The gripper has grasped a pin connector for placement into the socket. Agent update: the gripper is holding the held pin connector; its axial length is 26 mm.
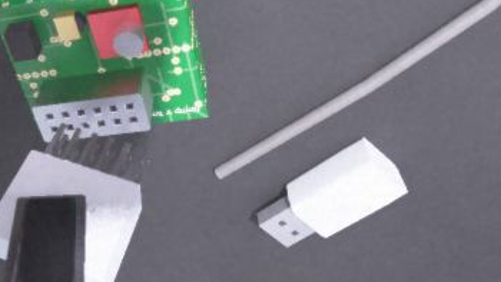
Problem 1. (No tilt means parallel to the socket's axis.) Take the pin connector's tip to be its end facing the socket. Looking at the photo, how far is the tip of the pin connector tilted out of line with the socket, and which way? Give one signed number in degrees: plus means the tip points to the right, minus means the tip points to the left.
13°

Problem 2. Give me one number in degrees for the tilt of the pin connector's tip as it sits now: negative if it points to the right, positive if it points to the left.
-13°

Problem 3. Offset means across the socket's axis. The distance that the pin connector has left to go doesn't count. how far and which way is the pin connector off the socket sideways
3.6 mm right

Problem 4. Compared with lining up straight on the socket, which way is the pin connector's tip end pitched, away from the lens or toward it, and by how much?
Toward the lens, 15°

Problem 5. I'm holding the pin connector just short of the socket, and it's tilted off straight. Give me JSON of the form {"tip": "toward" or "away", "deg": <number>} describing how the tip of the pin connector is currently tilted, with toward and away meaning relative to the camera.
{"tip": "toward", "deg": 15}

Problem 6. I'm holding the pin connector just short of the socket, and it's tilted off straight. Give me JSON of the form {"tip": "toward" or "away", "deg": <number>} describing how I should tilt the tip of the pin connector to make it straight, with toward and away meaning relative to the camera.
{"tip": "away", "deg": 15}

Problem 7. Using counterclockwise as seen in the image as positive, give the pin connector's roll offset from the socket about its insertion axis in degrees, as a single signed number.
-13

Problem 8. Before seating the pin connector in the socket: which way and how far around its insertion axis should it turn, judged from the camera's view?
counterclockwise 13°

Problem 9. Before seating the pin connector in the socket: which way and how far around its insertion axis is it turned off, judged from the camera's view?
clockwise 13°
